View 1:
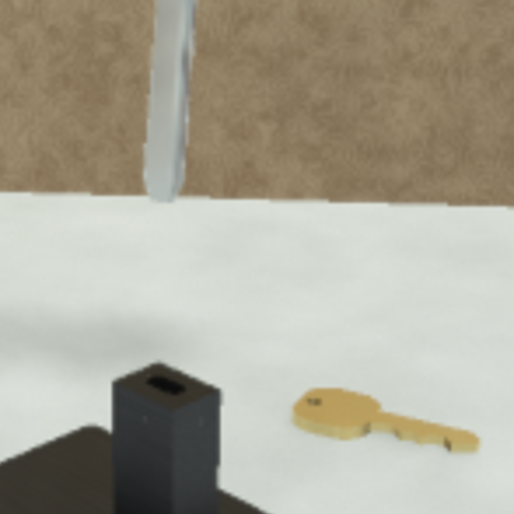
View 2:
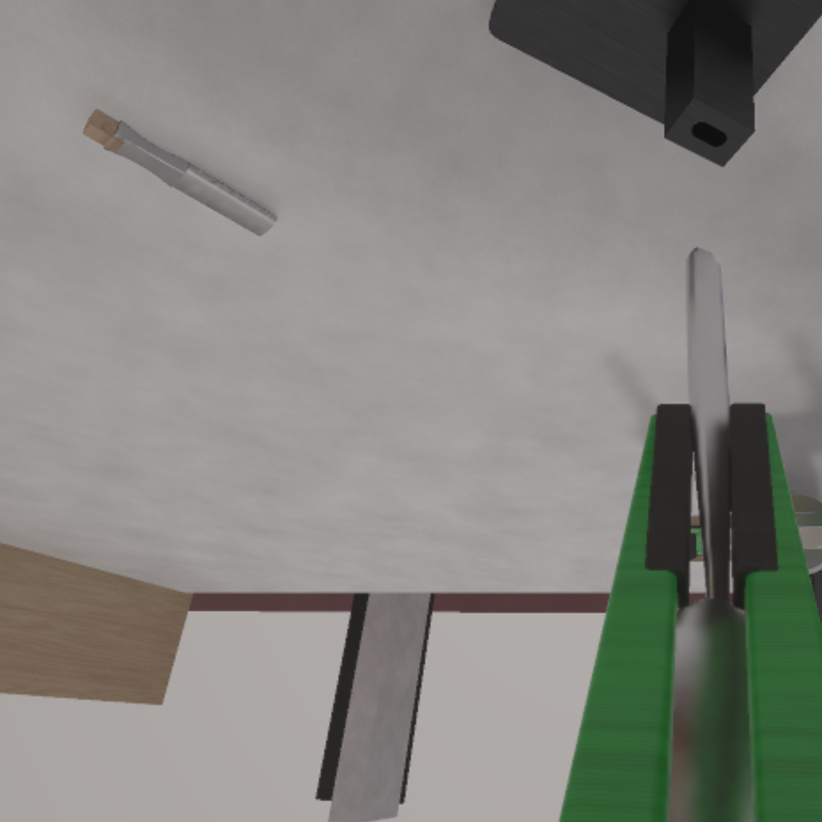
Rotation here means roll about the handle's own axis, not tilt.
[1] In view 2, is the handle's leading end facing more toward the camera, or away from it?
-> Away
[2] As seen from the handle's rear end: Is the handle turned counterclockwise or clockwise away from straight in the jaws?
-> Clockwise
